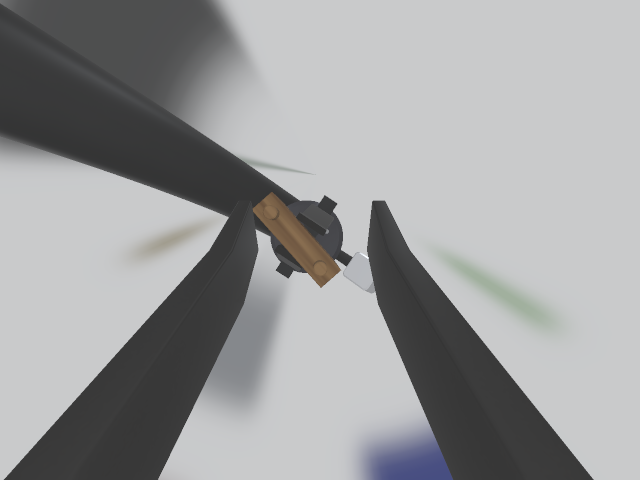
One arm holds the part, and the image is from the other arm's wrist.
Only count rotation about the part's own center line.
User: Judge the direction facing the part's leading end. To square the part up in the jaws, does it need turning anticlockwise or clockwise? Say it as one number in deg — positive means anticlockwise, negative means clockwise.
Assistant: 15
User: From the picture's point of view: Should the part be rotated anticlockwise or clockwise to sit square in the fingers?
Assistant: anticlockwise
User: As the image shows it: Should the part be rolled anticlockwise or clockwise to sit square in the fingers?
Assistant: anticlockwise
